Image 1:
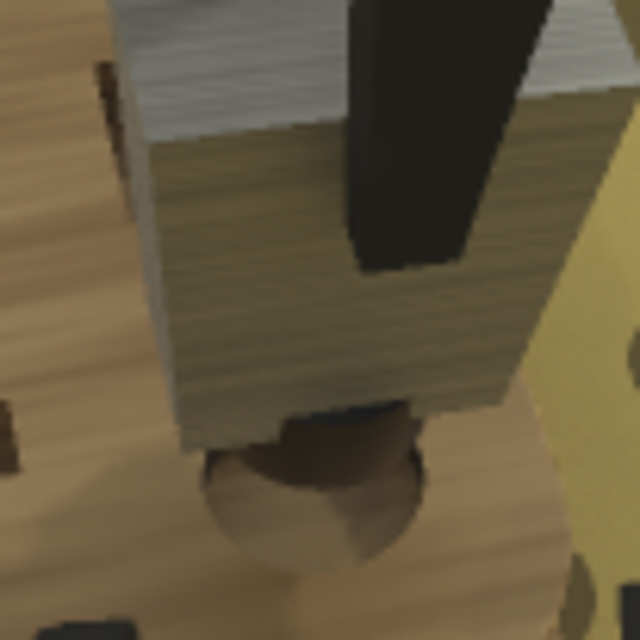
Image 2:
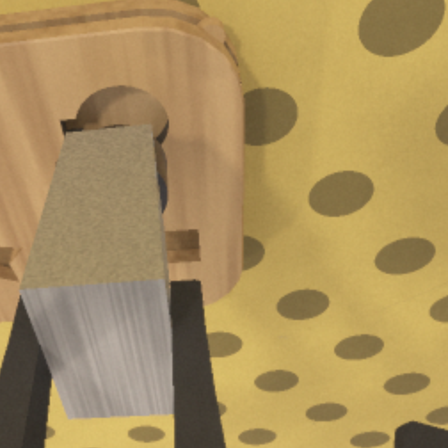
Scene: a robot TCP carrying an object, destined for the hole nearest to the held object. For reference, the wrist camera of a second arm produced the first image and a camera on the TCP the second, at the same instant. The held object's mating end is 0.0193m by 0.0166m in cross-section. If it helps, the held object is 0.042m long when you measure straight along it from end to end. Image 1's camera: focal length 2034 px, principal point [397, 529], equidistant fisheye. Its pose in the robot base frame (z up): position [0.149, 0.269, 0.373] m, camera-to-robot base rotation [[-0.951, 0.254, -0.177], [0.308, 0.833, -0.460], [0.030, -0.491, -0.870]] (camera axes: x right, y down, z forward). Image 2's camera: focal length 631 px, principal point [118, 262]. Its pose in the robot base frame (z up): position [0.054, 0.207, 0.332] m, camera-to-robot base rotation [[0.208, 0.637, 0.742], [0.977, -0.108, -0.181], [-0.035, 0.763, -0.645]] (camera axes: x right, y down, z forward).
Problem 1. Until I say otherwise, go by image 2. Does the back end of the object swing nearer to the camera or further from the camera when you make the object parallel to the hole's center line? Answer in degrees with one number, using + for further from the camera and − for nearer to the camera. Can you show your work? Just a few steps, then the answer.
Tip at [119, 162]
30 mm back along its center line: [113, 289]
If it were straight, that would be at [113, 298]
The difference has a component of 9.2 px nearer to the camera
At about 4.19 px/mm, that's 9.2 / 4.19 = 2.2 mm
Its back end leans asin(2.2 / 30) = 4° that way, so its tip points further from the camera
Final answer: 4
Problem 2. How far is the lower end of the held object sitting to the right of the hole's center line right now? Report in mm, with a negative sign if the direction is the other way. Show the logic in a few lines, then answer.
Tip at [119, 162], hole at [122, 125]
Gap along the axis ≈ 10.9 mm
Pushed straight in, it lands at [121, 124]
Its miss has a component of 0.2 px to the left
Scale that way ≈ 5.32 px/mm
Offset = 0.2 / 5.32 = 0.0 mm
Final answer: 0.0
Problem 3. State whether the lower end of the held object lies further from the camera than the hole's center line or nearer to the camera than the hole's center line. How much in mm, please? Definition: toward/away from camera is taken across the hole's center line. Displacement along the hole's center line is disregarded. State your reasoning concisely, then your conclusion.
Image 2: tip at [119, 162], hole at [122, 125]
Image 1: tip at [316, 400], hole at [313, 475]
Let g be the gap along the axis, d the offset away from image 2's camera, and s the offset to the right in image 2
s ≈ 0.0 mm
In image 2 it looks 6.4 mm out along the axis: 0.61 g + 0.79 d = 6.4
In image 1 it looks 0.3 mm across the axis (right is positive): -1.0 d + 0.04 s = 0.3
Solving: g = 10.9 mm, d = -0.3 mm
Final answer: Nearer, 0.3 mm
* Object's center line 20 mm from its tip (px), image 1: [337, 236]
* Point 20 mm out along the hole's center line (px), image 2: [118, 200]
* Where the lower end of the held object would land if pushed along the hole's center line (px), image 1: [316, 475]
